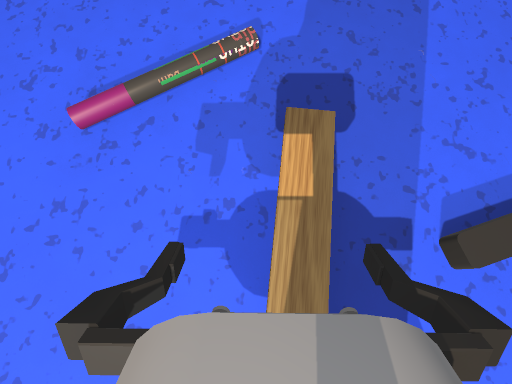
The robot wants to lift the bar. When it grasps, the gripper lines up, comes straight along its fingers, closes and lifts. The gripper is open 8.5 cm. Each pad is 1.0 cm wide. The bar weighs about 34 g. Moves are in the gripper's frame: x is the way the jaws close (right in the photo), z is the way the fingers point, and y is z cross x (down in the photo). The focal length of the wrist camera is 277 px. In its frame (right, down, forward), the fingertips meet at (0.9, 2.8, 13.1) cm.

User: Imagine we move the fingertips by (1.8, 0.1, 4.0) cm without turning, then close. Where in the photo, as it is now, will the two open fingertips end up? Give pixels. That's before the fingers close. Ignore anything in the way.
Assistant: (230, 214) and (370, 215)

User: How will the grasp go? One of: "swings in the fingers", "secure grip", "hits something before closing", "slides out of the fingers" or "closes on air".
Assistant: secure grip

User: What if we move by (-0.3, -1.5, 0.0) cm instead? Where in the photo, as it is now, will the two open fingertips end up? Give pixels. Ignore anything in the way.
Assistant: (173, 223) and (361, 224)

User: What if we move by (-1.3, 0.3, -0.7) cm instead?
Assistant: (153, 265) and (340, 267)

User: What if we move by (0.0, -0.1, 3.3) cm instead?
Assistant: (198, 216) and (344, 217)

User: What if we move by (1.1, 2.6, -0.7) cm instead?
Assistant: (208, 303) and (383, 305)
